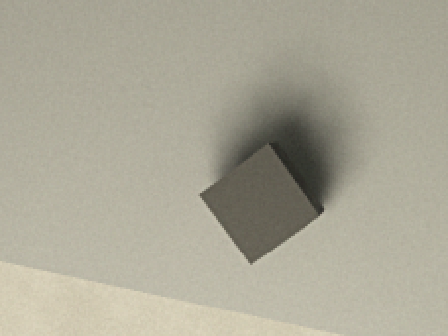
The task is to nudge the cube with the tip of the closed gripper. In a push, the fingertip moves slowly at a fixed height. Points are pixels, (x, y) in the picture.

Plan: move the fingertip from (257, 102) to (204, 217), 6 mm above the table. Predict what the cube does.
It slides, and turns counterclockwise by about 50° (seen from above).
